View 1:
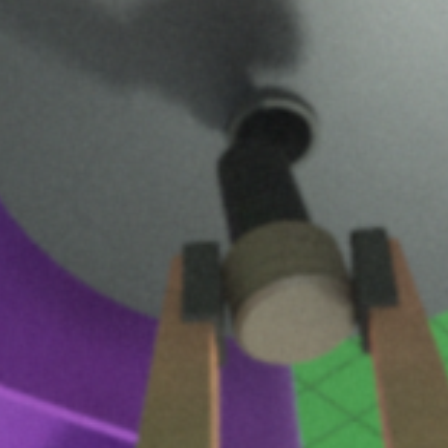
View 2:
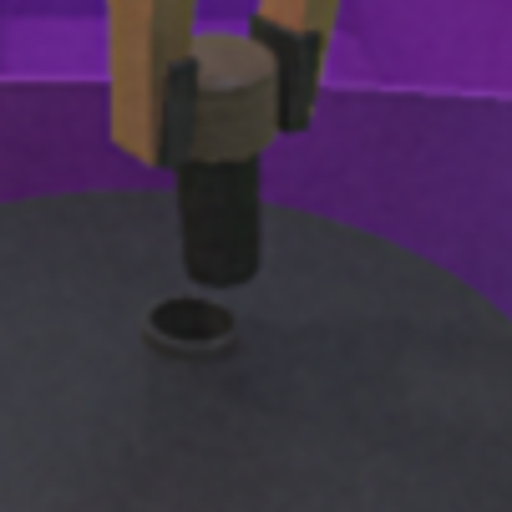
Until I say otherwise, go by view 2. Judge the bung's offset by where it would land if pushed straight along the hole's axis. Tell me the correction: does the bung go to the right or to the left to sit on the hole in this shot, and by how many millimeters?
To the left, 4.1 millimeters
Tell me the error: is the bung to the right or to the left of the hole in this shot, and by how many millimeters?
To the right, 4.1 millimeters
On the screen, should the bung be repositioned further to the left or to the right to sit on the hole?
It should be repositioned further to the left.
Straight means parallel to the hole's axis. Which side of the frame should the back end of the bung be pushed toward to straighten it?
Right
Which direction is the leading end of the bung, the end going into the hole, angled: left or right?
right
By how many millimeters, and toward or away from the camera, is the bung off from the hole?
2.0 mm away from the camera.
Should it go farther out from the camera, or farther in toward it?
Farther in toward the camera, 2.0 mm.
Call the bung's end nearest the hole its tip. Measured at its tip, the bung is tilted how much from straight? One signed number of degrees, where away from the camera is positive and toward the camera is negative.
+3°
